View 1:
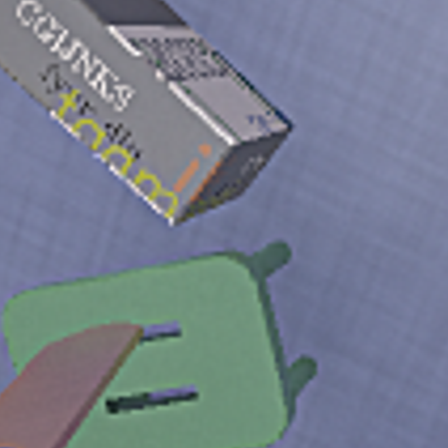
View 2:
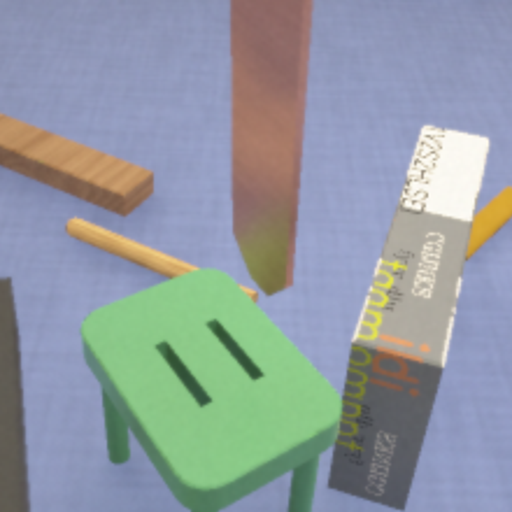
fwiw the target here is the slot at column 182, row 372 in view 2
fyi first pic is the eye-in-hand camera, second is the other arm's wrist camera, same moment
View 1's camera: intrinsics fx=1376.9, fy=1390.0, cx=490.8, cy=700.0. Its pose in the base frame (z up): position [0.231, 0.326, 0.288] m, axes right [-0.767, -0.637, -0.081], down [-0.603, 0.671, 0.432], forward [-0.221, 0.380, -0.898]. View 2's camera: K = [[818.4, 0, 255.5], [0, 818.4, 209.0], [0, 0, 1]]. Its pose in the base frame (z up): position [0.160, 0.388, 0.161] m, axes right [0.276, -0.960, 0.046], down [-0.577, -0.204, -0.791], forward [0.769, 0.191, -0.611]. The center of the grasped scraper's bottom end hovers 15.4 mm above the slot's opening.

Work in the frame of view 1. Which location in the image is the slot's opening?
(151, 399)
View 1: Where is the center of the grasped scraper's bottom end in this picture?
(105, 326)
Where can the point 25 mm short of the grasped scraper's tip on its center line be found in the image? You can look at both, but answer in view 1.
(69, 371)
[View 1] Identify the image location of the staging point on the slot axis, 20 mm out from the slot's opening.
(116, 427)
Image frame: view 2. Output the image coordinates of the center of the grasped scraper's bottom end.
(260, 286)
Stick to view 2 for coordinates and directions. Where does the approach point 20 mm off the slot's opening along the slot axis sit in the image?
(181, 295)
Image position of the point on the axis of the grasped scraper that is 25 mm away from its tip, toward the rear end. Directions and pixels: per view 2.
(263, 187)
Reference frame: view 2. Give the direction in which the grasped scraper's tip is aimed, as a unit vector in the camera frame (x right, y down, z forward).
[-0.01, 0.71, 0.71]
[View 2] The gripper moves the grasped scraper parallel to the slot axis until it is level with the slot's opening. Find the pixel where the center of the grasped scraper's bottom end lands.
(256, 344)
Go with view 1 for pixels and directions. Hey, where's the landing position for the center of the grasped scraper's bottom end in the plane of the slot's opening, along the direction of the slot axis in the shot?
(133, 309)
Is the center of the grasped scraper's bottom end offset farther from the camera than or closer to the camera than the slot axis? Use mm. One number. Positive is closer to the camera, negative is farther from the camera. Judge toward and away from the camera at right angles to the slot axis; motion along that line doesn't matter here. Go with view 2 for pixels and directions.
-8
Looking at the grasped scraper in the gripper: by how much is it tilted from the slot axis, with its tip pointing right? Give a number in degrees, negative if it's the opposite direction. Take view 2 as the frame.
2
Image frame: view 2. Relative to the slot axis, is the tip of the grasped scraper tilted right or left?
right
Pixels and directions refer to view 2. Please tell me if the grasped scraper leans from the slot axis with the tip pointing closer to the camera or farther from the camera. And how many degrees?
7° farther
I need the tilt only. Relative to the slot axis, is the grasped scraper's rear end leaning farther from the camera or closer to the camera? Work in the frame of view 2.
closer
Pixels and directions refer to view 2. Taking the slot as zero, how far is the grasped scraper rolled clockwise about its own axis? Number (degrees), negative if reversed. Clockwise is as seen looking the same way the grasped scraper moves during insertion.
-1
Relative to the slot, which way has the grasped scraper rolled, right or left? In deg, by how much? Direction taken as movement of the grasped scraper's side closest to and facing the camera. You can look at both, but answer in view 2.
1° right
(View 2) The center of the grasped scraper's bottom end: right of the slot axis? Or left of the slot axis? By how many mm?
14 mm right
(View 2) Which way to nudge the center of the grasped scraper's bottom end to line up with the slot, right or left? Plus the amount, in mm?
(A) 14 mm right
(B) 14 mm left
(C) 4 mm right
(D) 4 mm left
B
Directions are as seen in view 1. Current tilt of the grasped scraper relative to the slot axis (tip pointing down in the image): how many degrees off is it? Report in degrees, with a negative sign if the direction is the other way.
-5
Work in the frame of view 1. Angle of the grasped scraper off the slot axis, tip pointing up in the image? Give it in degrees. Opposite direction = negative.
5
